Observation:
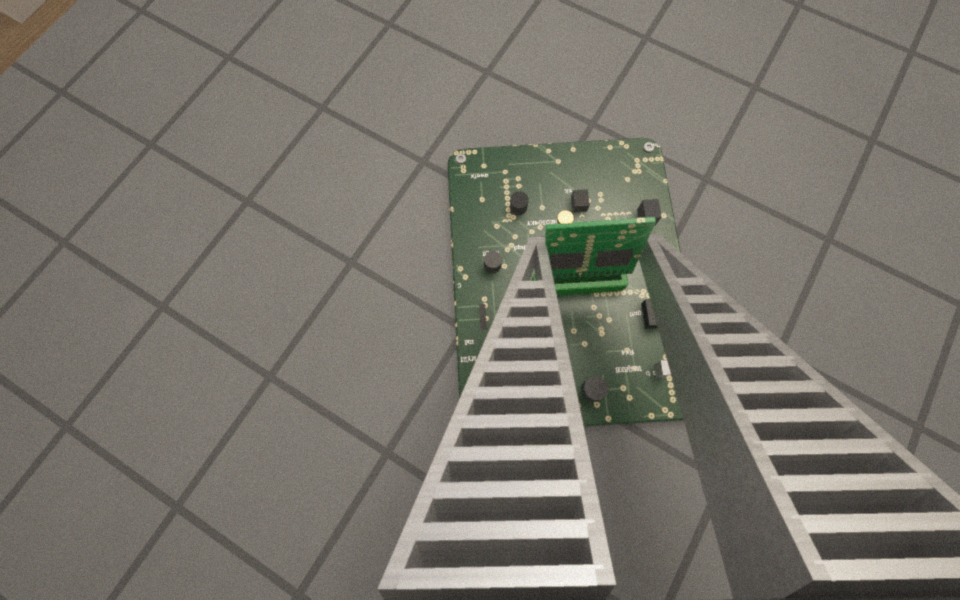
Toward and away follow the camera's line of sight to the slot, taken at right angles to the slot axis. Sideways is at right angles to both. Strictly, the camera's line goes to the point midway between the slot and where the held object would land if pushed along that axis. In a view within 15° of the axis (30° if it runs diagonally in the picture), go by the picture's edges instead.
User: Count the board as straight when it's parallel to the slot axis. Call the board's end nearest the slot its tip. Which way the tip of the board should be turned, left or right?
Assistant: It should be turned to the left.
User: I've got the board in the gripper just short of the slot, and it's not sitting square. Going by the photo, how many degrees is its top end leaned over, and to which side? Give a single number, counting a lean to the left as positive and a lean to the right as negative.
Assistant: 6.6°
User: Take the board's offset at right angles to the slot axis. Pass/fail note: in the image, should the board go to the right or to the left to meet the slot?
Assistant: To the left
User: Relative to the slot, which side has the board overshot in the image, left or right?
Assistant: Right
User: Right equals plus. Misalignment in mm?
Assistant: 1.2 mm
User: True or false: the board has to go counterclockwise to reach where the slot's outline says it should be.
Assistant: True.
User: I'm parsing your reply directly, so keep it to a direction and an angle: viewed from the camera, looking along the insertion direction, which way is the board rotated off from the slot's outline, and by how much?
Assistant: clockwise 2.5°
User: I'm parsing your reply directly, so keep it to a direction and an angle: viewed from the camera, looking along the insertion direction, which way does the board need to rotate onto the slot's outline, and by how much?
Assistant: counterclockwise 2.5°
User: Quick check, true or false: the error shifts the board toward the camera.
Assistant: True
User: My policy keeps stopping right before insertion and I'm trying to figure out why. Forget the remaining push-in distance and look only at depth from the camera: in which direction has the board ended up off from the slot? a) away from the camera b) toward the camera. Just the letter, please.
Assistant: b
